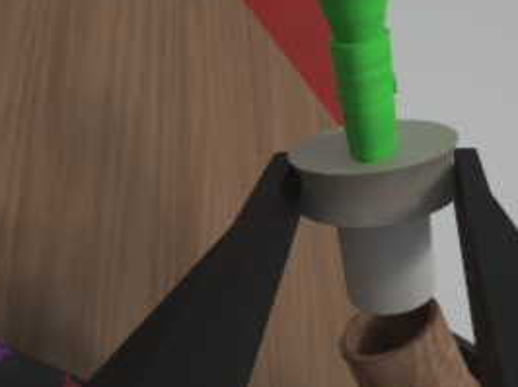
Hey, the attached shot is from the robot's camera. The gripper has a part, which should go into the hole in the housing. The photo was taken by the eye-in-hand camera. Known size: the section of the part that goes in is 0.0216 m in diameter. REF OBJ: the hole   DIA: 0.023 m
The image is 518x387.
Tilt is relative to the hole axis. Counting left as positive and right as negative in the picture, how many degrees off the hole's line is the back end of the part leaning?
-15°
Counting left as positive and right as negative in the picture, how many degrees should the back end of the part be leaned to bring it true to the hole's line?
15°
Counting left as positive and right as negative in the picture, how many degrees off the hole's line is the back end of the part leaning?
-15°
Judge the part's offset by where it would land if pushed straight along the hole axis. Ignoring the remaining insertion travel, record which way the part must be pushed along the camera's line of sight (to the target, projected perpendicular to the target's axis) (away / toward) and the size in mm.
Away, 3.7 mm
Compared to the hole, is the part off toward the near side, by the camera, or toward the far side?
Toward the near side, 3.7 mm.
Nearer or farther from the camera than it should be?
nearer
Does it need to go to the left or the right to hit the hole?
left
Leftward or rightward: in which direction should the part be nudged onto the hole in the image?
Leftward
